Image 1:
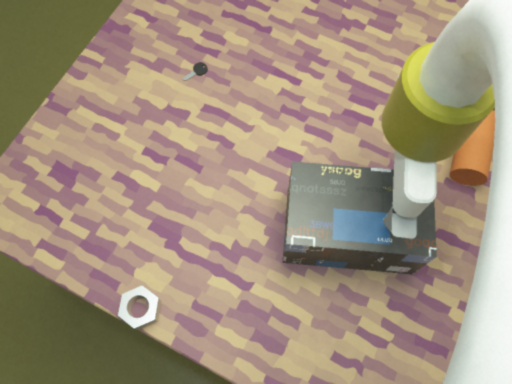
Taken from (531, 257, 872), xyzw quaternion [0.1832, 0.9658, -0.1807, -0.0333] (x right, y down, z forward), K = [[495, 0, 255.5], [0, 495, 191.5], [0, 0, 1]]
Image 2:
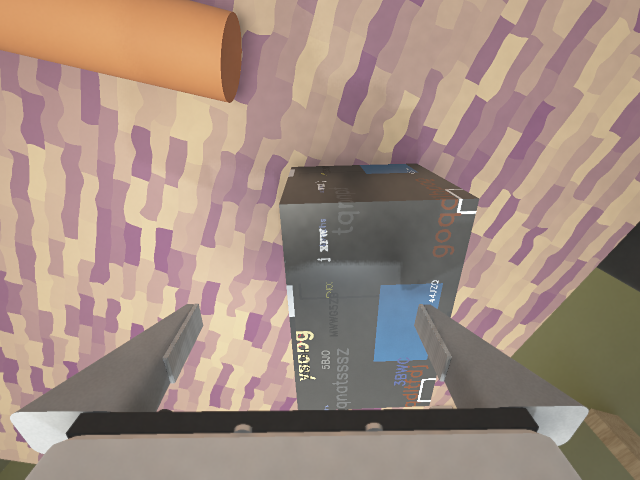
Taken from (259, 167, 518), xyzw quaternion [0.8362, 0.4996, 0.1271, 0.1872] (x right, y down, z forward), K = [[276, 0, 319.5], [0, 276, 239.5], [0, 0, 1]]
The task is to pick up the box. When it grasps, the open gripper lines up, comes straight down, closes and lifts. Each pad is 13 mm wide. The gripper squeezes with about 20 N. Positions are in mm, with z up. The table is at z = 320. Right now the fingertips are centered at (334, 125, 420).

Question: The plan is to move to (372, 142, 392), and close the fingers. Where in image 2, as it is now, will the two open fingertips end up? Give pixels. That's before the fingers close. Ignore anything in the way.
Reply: (284, 313) and (449, 313)

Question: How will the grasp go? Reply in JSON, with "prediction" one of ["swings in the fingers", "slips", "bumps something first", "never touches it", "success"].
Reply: {"prediction": "success"}

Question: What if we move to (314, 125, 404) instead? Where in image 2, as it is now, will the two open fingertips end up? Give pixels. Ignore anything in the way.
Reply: (185, 262) and (391, 263)

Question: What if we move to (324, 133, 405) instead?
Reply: (212, 271) and (414, 272)

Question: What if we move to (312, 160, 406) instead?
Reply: (245, 227) and (463, 229)

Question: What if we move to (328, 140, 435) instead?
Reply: (209, 313) and (460, 313)

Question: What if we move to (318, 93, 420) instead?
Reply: (120, 316) and (338, 316)

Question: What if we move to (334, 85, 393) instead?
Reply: (162, 308) and (336, 308)

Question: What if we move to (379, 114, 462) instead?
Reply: (213, 479) and (463, 474)

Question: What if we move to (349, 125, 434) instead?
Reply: (211, 359) and (437, 358)
